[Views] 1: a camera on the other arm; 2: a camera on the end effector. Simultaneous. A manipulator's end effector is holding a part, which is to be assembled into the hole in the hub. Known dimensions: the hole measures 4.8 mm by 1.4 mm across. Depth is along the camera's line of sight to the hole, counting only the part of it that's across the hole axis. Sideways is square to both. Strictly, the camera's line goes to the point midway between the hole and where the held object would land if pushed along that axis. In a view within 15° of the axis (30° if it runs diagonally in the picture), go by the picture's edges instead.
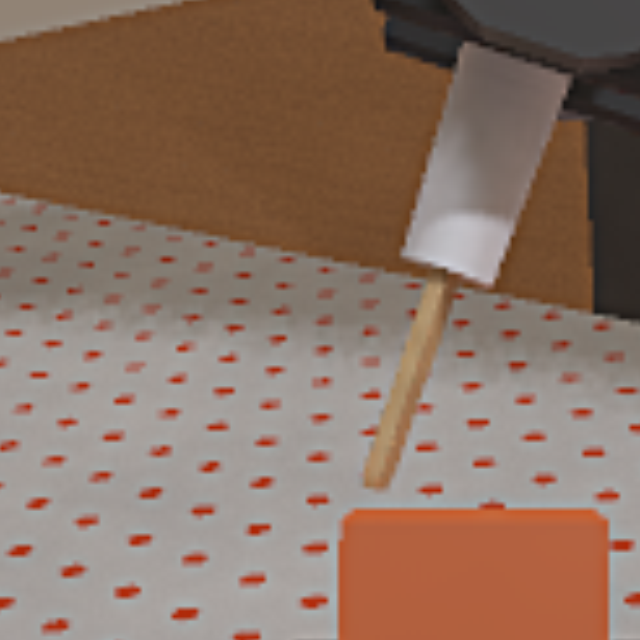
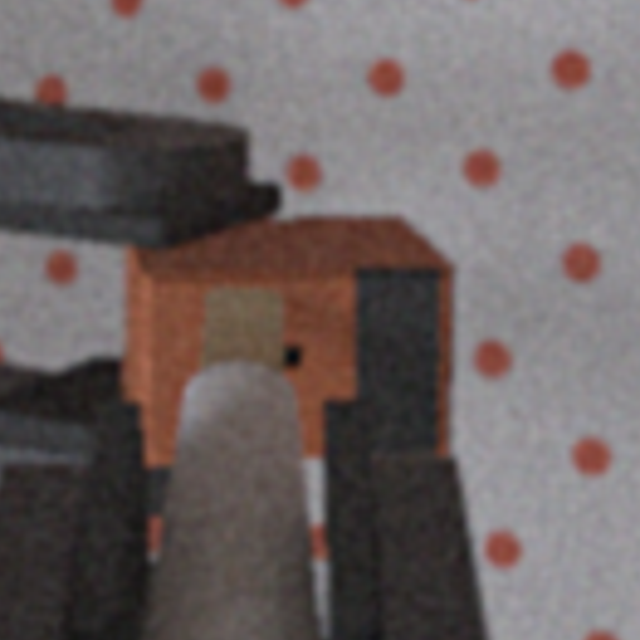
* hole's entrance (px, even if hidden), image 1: (466, 520)
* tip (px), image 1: (374, 487)
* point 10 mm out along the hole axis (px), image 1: (468, 298)
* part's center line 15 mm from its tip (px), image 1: (482, 164)
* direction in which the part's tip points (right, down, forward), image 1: [-0.32, 0.95, -0.08]
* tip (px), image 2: (245, 293)
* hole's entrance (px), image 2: (260, 357)
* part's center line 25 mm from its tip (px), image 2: (233, 599)
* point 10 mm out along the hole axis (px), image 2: (286, 408)
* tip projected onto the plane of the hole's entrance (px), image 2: (242, 287)
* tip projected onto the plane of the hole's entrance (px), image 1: (374, 518)

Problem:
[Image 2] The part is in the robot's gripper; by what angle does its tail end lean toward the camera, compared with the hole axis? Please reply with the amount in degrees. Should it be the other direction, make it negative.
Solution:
-13

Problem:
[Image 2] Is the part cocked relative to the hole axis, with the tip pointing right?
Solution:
yes

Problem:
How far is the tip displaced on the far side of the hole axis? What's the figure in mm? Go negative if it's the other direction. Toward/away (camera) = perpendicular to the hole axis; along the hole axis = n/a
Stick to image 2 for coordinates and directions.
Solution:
-4.1

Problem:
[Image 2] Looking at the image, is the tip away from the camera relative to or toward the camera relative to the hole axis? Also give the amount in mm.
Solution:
toward, 4.1 mm

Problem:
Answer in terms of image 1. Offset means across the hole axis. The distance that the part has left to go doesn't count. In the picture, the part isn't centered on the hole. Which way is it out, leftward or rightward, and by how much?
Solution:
Leftward, 4.1 mm

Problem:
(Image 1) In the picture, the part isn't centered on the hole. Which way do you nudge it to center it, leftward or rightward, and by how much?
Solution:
Rightward, 4.1 mm
